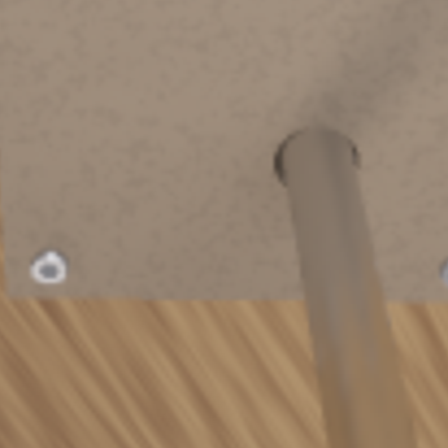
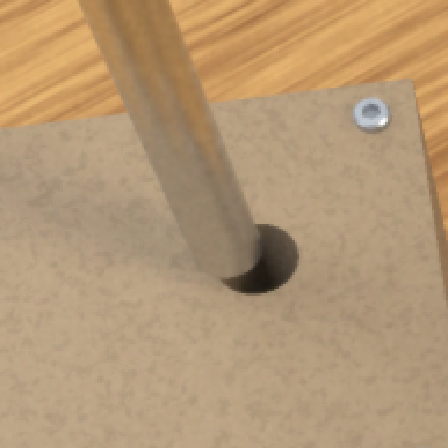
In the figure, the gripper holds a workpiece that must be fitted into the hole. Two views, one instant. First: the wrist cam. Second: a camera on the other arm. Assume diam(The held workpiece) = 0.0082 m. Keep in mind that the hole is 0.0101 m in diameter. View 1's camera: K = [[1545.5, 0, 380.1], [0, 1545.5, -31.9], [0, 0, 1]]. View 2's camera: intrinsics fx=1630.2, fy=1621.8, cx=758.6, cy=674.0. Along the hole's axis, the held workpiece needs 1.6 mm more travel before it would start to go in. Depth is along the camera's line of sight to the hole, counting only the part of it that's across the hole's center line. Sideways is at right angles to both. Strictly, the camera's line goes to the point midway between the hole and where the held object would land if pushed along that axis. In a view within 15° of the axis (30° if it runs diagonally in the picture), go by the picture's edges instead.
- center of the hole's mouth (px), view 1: (316, 162)
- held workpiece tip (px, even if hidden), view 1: (316, 151)
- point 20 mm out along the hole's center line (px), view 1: (320, 276)
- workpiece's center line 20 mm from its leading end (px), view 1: (338, 264)
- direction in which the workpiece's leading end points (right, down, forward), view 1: [-0.15, -0.49, 0.86]
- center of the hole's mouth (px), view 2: (256, 258)
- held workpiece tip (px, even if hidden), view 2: (229, 255)
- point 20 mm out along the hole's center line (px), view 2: (211, 150)
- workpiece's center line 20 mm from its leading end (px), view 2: (179, 133)
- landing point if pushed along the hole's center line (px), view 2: (233, 262)
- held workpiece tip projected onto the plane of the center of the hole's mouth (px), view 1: (316, 144)
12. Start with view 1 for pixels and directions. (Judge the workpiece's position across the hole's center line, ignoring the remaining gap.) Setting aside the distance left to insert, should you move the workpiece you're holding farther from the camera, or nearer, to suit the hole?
Farther
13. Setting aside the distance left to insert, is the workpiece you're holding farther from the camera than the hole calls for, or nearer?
Nearer
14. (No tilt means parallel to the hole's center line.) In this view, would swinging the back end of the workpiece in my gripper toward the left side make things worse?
No
